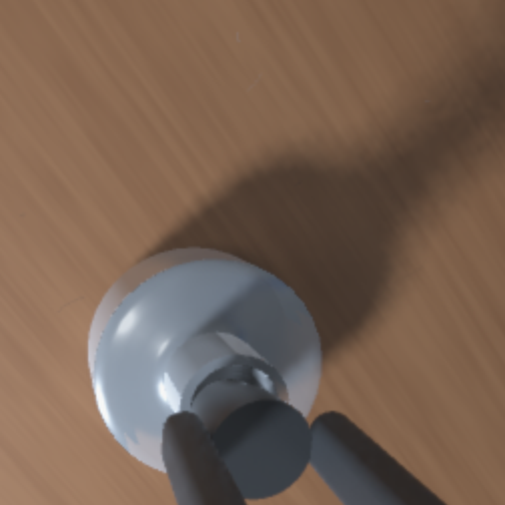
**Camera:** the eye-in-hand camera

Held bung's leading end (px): (224, 413)
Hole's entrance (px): (234, 407)
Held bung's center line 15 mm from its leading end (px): (247, 437)
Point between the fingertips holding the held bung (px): (254, 440)
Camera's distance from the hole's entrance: 17.5 cm
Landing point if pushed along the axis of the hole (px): (220, 407)
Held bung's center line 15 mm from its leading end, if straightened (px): (241, 437)
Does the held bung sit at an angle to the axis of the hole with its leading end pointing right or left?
Left
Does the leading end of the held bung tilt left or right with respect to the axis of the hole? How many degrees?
Left, 5.5°
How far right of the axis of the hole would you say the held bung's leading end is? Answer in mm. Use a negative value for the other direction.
-4
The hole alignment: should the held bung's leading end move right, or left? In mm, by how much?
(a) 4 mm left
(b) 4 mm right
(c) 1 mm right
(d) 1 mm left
b
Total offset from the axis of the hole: 4 mm
